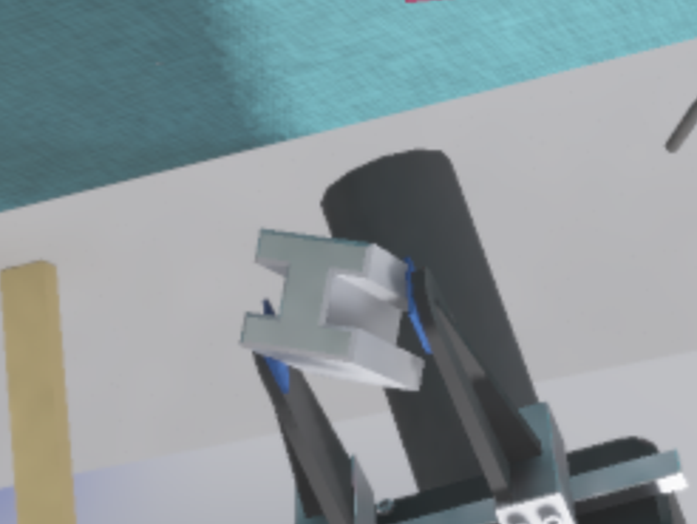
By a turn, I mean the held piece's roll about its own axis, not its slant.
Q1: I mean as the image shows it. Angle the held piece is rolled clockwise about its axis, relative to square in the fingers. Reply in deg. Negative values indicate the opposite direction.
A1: 24
